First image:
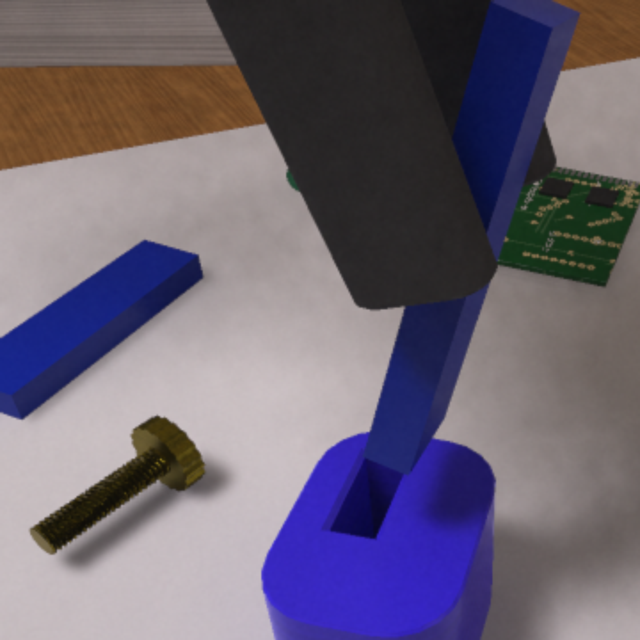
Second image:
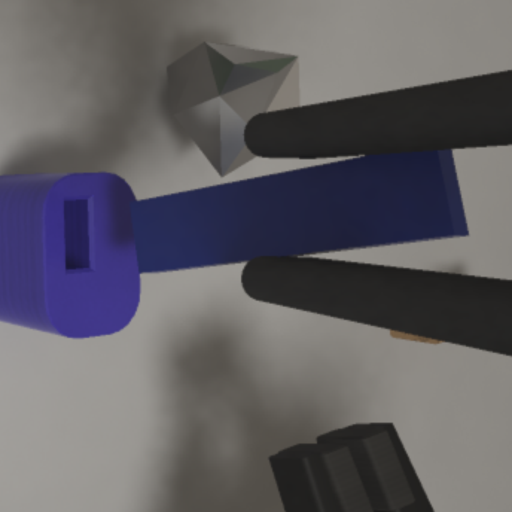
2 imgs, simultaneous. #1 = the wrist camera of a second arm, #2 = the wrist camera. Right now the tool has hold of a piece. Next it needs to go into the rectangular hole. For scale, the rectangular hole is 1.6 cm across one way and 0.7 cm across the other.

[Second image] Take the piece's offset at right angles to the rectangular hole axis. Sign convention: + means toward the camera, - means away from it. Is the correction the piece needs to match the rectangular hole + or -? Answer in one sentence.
The correction is +.
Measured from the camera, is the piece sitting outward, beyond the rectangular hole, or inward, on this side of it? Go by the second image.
Outward
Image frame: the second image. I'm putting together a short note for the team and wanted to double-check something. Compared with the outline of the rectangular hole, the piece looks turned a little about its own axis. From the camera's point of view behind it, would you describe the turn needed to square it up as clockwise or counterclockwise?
Counterclockwise
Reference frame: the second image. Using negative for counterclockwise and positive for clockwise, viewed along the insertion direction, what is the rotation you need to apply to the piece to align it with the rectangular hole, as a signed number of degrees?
-3.6°
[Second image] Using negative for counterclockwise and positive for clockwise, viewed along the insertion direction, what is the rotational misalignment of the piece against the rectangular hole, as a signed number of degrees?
+3.6°
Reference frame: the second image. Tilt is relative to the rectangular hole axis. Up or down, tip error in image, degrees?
Down 11.6°
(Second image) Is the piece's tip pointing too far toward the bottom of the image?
Yes
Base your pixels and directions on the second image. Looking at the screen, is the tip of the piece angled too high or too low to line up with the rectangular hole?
Too low
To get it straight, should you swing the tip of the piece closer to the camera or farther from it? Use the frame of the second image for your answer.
farther
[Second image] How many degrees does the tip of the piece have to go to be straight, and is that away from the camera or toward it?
12.5°, away from the camera
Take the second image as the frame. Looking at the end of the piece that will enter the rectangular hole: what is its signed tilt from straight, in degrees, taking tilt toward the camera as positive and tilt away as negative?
12.5°
